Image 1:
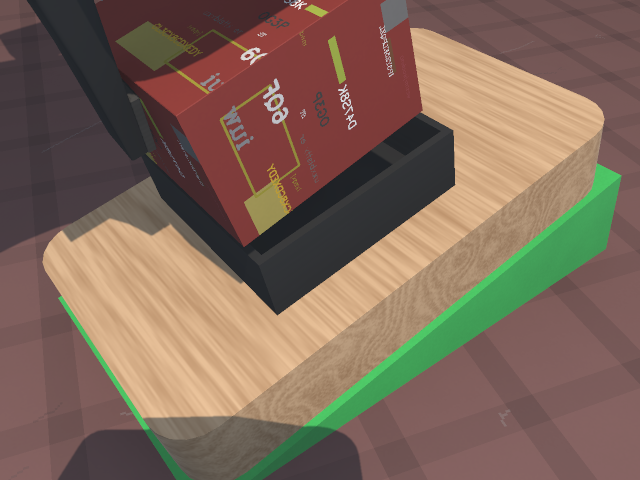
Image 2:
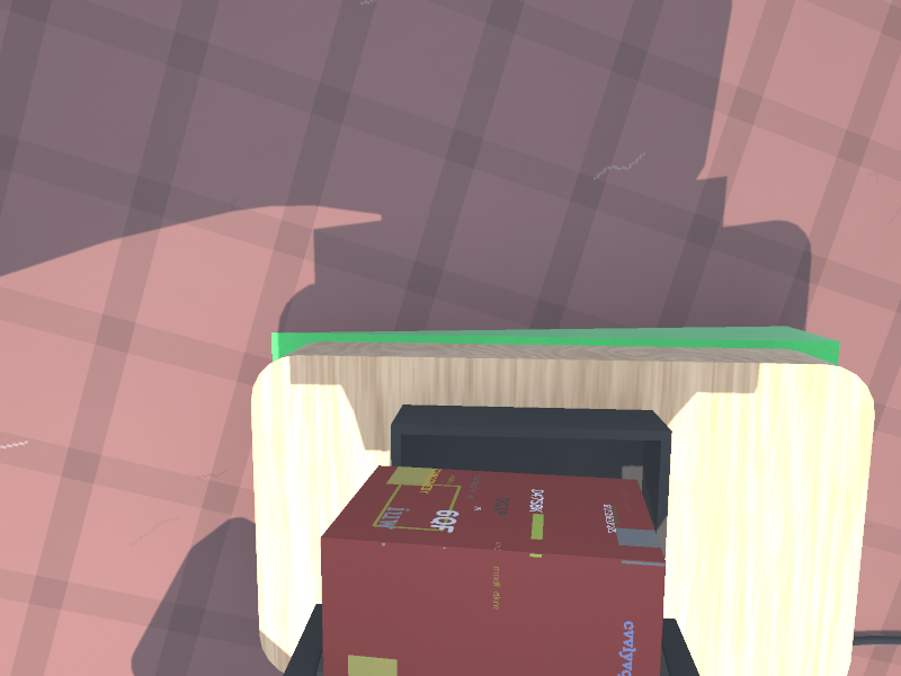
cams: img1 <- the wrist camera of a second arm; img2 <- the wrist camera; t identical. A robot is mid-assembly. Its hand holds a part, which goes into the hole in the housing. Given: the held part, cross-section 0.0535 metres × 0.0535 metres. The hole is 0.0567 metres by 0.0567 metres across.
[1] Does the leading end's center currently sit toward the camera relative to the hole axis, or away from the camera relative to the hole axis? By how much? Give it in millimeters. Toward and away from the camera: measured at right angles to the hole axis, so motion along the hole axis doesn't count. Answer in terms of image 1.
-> toward, 5.4 mm
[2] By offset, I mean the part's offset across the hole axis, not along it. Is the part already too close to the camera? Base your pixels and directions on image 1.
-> Yes
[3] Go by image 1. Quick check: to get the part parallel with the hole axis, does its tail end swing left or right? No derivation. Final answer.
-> right
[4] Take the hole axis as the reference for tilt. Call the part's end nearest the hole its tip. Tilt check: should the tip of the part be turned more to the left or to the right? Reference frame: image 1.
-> left
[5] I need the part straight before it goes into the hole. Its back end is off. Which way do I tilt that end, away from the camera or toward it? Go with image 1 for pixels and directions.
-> Away from the camera.
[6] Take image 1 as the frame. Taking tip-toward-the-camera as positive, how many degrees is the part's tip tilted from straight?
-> -1.9 degrees
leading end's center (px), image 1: (270, 128)
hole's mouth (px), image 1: (287, 140)
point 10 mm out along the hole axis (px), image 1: (279, 110)
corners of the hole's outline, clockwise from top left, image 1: (148, 149), (306, 56), (441, 131), (261, 255)
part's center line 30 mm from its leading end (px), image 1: (230, 25)
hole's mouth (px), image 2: (526, 559)
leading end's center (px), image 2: (502, 593)
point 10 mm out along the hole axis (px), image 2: (528, 581)
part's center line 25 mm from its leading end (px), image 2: (491, 663)
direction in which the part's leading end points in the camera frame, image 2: [0.15, -0.14, 0.98]
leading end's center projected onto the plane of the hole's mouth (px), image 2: (502, 572)
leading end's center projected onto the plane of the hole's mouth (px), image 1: (278, 156)
